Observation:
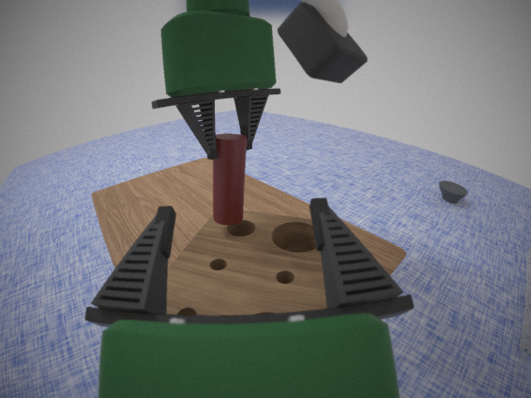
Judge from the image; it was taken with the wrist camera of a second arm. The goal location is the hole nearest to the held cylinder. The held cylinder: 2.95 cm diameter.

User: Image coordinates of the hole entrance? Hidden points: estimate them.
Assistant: [241, 227]
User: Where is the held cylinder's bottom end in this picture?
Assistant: [228, 217]
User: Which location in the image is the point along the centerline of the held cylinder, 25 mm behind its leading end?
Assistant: [228, 194]
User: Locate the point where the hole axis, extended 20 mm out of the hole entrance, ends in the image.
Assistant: [239, 210]
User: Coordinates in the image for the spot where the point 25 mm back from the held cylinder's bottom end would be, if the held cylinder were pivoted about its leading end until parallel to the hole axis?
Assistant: [225, 194]
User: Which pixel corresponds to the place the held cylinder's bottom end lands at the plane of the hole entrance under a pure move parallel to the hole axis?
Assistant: [229, 229]
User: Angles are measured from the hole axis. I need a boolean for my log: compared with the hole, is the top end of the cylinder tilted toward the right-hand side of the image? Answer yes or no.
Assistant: yes
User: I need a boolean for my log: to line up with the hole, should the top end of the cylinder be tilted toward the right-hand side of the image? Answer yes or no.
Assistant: no
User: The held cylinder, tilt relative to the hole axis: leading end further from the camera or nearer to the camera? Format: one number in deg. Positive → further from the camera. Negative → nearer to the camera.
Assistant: -3
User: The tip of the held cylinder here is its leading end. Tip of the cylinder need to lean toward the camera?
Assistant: No
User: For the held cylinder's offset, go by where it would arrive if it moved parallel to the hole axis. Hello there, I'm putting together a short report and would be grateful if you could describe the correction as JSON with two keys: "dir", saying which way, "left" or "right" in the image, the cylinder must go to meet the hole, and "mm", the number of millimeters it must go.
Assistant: {"dir": "right", "mm": 12}
